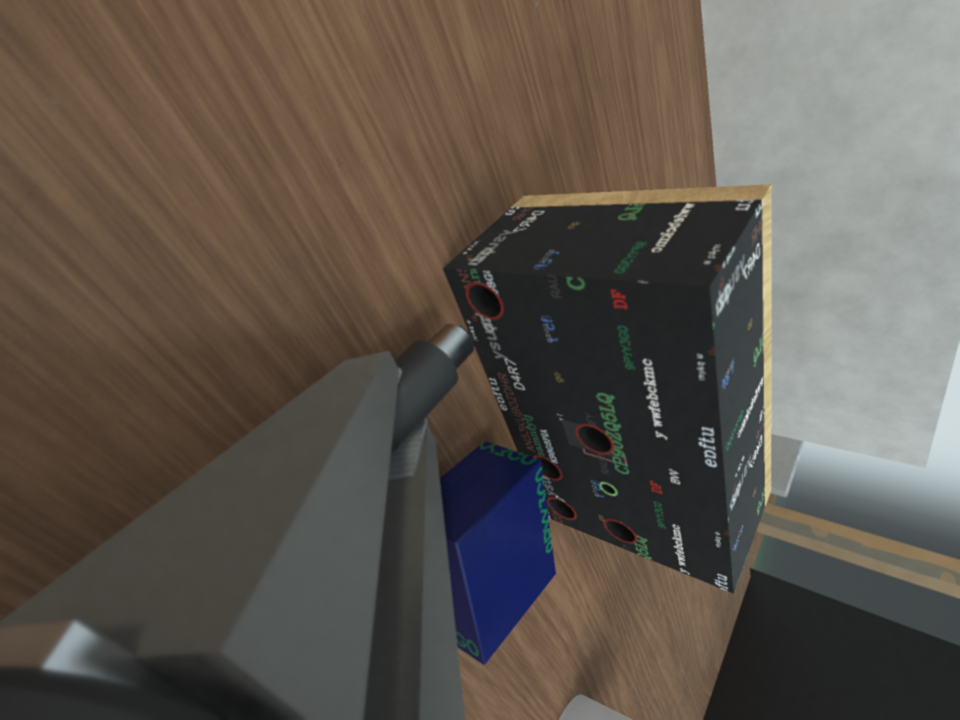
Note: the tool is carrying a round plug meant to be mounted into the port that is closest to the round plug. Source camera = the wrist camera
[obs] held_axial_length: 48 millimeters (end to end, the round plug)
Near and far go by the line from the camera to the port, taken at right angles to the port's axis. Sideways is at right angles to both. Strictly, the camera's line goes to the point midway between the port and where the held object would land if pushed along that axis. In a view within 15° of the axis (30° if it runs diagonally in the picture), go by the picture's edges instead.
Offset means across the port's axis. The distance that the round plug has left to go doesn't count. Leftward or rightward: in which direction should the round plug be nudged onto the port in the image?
Leftward
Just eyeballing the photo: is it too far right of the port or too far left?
It's too far right.
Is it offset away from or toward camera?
Away
